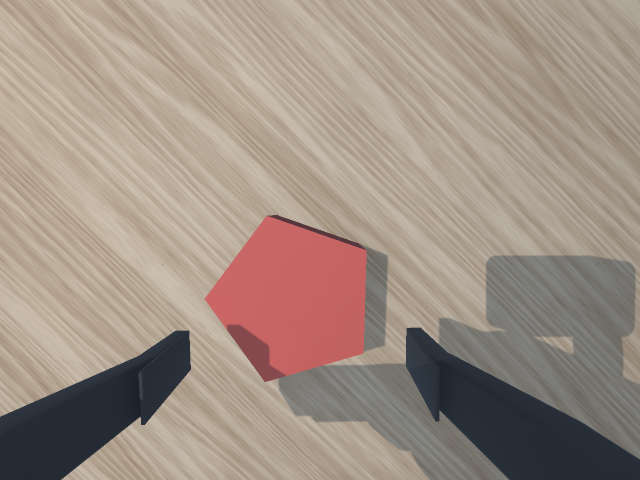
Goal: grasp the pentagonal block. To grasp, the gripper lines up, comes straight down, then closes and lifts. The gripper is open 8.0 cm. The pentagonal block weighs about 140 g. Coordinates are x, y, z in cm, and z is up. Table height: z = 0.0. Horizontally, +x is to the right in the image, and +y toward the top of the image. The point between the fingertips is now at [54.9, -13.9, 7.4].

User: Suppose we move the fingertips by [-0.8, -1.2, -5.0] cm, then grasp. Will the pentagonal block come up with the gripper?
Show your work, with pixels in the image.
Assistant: Open fingertips: [209, 338] and [368, 336]
Their height above the table: 2.4 cm
Way in: clear.
The fingers overlap it by 1.5 cm from their tips.
Width at the pads: 6.0 cm
Once gripped, the pads press on it about 20° from head-on.
Weight: about 140 g
Center of mass: [296, 292], 2.3 cm horizontally from the middle of where it's gripped
The pads can hold that.
Answer: Yes.

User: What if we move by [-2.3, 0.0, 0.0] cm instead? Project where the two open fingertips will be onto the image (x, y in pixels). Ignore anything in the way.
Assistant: [129, 350] and [344, 347]

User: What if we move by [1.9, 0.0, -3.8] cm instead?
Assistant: [259, 321] and [430, 319]

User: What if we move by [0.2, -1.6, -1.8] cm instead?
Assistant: [210, 372] and [400, 370]

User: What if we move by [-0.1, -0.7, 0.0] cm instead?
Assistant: [187, 367] and [402, 365]

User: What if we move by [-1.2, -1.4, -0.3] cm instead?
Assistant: [163, 383] and [372, 380]

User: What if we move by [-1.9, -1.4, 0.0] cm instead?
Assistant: [140, 387] and [354, 384]

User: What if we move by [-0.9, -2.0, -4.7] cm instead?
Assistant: [206, 354] and [366, 352]

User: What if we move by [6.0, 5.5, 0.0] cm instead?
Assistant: [353, 202] and [576, 199]
